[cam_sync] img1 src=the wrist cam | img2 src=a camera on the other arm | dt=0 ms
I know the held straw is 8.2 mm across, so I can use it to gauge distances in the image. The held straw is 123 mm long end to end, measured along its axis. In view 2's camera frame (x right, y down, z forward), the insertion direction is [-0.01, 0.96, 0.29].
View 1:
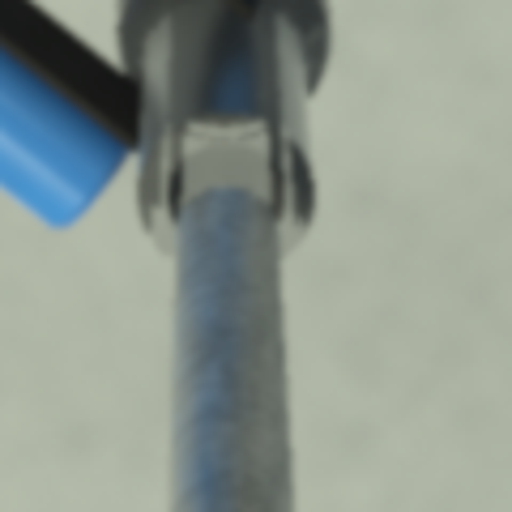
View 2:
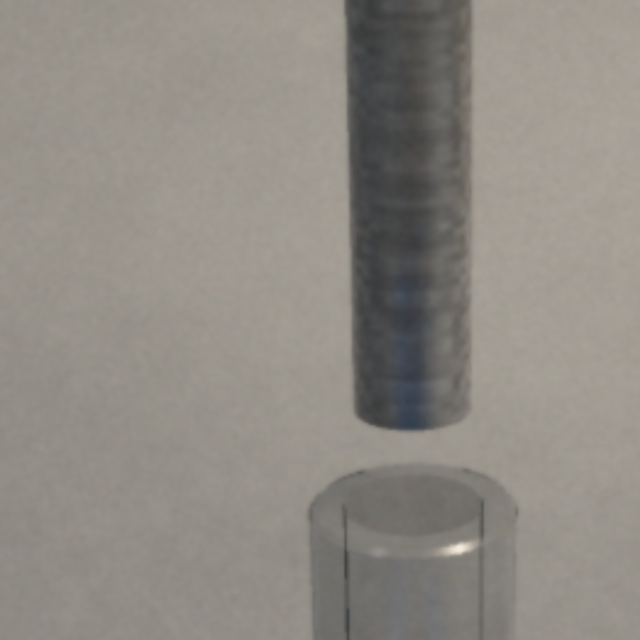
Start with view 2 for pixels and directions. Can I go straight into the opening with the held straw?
Yes. It's lined up and straight, so guide it straight in.
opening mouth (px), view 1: (226, 197)
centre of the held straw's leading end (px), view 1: (227, 233)
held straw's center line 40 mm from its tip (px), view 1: (230, 477)
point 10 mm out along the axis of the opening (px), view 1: (227, 247)
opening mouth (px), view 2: (413, 504)
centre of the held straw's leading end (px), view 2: (412, 407)
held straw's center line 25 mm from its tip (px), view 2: (409, 49)
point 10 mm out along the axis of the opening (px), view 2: (412, 371)
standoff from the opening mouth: 7.3 mm
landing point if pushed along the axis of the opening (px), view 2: (413, 504)
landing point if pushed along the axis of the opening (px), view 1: (226, 197)
